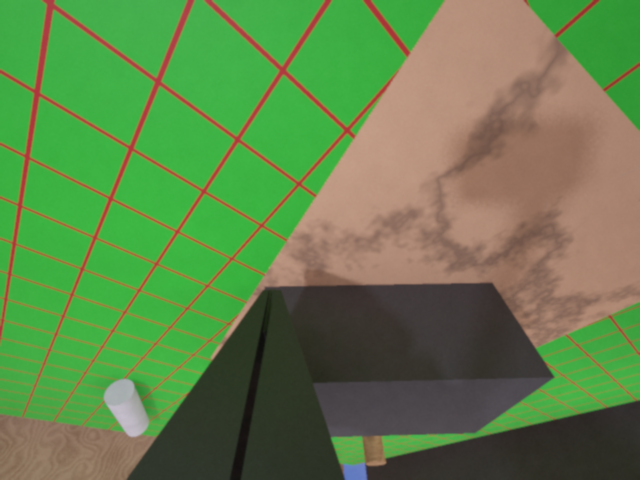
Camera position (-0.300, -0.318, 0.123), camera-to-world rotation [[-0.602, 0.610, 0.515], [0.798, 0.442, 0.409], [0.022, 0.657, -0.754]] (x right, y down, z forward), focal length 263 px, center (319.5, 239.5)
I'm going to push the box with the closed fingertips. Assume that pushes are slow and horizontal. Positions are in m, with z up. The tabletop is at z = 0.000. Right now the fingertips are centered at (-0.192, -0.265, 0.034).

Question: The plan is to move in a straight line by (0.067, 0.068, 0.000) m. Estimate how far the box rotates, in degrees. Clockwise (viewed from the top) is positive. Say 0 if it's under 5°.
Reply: -33

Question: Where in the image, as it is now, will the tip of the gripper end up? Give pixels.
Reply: (305, 370)

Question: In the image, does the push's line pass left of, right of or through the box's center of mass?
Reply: Left of it

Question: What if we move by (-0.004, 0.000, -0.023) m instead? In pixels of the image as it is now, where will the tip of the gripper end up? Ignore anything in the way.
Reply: (280, 263)

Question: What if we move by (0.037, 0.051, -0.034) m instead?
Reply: (310, 308)
